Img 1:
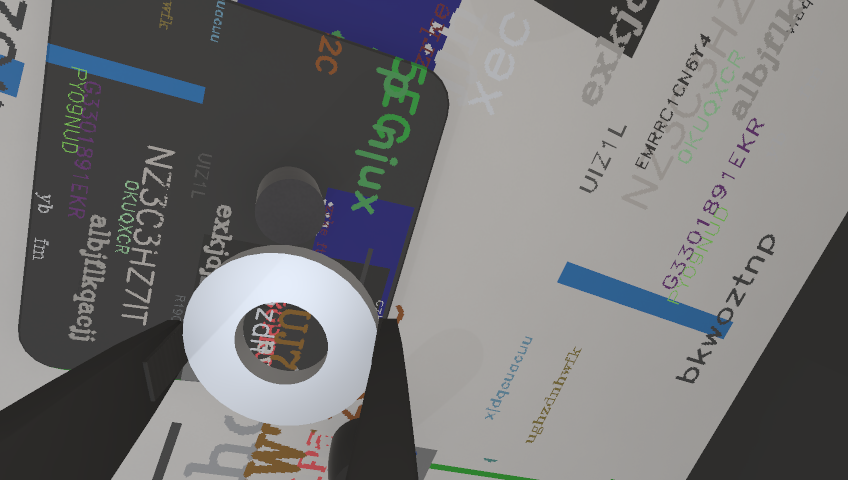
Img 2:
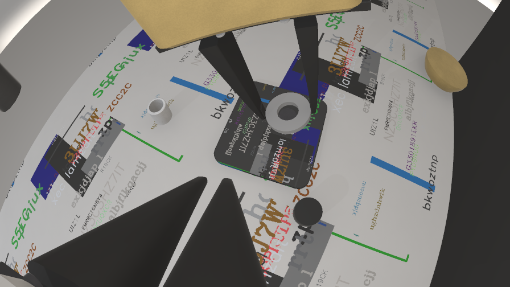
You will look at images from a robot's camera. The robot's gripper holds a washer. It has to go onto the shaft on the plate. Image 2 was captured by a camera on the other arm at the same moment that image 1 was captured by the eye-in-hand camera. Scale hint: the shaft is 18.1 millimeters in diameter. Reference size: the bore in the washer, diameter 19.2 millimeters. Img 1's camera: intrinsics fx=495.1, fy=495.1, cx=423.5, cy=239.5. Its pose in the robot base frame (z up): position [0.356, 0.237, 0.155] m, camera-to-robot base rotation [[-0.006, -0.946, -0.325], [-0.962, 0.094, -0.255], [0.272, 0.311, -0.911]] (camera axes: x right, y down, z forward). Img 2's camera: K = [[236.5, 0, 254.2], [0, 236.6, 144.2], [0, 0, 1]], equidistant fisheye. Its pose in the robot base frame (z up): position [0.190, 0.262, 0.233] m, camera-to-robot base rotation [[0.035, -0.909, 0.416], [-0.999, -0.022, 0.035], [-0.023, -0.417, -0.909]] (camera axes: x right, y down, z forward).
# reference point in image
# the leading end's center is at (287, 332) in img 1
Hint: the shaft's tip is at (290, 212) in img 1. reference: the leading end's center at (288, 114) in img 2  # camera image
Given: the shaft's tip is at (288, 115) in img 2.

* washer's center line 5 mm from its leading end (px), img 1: (281, 344)
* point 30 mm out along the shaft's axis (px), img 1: (294, 250)
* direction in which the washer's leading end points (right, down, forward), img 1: [0.00, -0.31, 0.95]
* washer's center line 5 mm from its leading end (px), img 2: (287, 110)
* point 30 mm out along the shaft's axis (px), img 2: (291, 98)
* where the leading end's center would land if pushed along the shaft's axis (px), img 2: (285, 130)
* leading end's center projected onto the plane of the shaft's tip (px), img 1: (285, 277)
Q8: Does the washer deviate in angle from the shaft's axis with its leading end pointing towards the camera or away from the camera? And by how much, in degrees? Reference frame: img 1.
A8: away, 0.2°
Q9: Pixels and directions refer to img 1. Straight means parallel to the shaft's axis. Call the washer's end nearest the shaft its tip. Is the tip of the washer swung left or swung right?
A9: It's swung right.
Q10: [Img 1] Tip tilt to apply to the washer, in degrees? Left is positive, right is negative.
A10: +15.7°
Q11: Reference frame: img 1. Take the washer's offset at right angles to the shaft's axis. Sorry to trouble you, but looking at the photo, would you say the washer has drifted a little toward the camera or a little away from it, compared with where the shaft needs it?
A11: away
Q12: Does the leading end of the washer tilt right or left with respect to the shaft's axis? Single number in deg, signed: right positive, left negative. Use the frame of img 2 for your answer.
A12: 15.5
